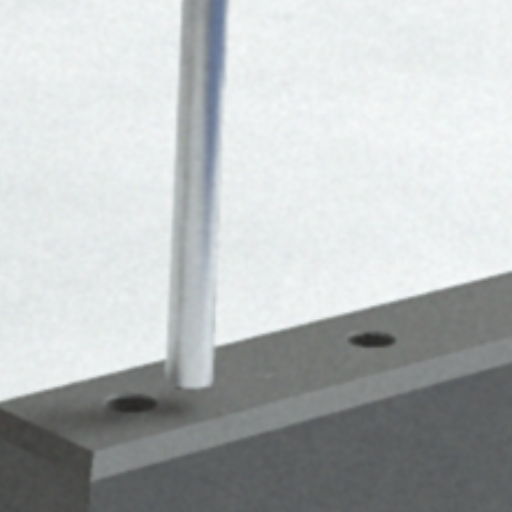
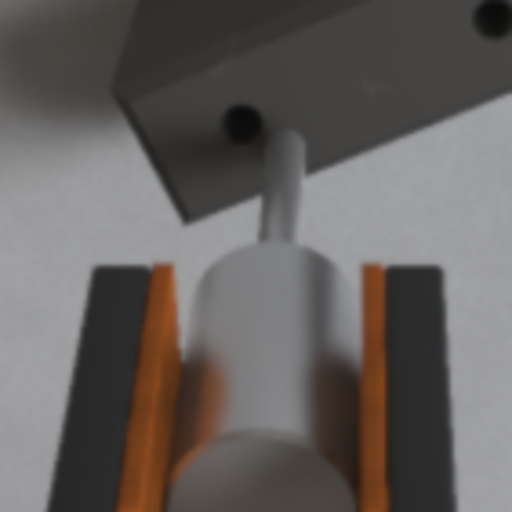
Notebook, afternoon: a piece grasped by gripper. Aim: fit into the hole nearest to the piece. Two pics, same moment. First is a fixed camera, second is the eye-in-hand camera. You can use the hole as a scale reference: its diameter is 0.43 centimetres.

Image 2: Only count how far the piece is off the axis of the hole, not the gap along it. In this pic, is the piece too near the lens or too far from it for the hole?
Too far

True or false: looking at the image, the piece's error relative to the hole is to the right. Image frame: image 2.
True

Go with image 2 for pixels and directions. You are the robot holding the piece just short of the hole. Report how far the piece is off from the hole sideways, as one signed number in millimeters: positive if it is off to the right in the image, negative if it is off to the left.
+4.8 mm

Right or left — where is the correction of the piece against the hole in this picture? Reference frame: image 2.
Left
